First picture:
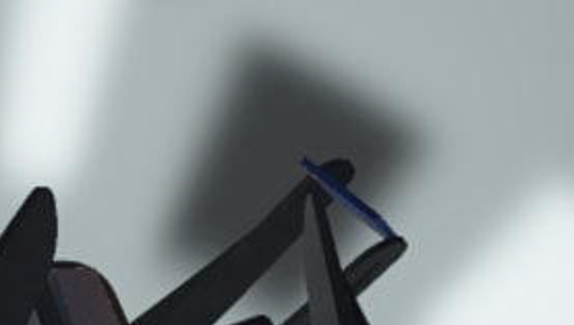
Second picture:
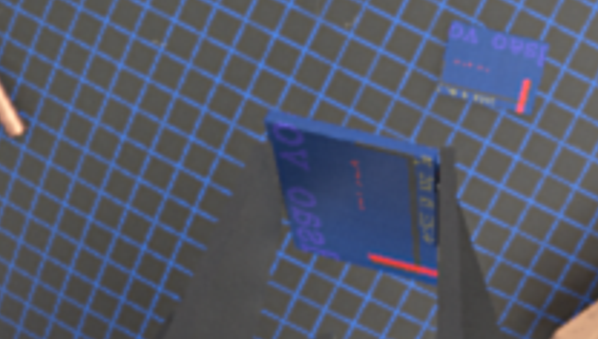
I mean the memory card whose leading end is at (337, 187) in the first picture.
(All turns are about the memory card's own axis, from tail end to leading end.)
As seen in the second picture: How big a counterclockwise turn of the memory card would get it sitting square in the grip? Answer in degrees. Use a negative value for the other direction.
16
